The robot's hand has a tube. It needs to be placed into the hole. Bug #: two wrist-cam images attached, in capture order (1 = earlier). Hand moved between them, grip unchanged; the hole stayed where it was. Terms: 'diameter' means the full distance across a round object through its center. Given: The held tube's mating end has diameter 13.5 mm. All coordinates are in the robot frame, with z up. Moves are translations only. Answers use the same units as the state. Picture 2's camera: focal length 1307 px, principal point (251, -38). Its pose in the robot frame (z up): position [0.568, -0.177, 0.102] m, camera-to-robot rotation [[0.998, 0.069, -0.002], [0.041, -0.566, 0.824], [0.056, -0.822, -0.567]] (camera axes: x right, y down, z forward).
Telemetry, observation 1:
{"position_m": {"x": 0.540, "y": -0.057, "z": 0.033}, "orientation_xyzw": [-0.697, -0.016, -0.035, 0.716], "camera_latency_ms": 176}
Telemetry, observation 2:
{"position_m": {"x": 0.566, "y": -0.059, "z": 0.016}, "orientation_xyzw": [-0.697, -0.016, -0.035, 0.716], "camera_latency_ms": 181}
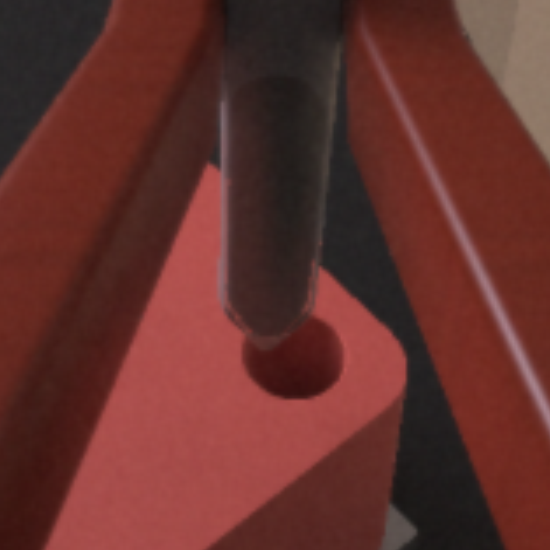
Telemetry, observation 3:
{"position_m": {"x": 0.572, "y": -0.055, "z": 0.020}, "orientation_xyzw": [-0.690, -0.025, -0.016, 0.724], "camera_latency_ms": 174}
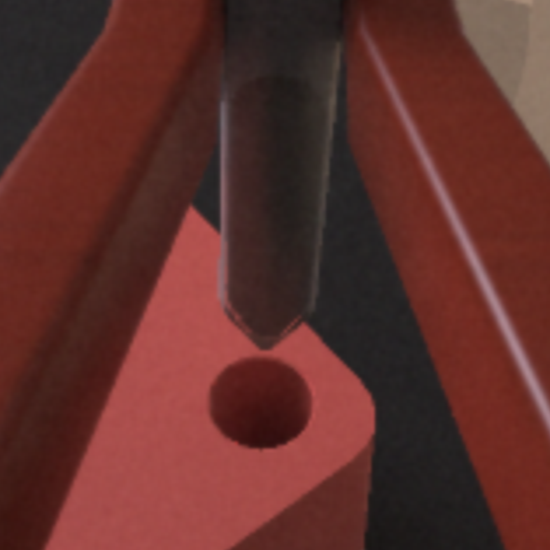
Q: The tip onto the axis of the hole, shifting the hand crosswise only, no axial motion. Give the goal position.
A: {"x": 0.572, "y": -0.055, "z": 0.020}

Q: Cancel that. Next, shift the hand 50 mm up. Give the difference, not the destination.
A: {"x": 0.000, "y": 0.000, "z": 0.050}

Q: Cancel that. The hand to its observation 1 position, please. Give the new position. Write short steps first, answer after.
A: Now at {"x": 0.572, "y": -0.055, "z": 0.020}
Move by {"x": -0.032, "y": -0.002, "z": 0.013}
x: 0.572 - 0.032 = 0.540
y: -0.055 - 0.002 = -0.057
z: 0.020 + 0.013 = 0.033
=> {"x": 0.540, "y": -0.057, "z": 0.033}
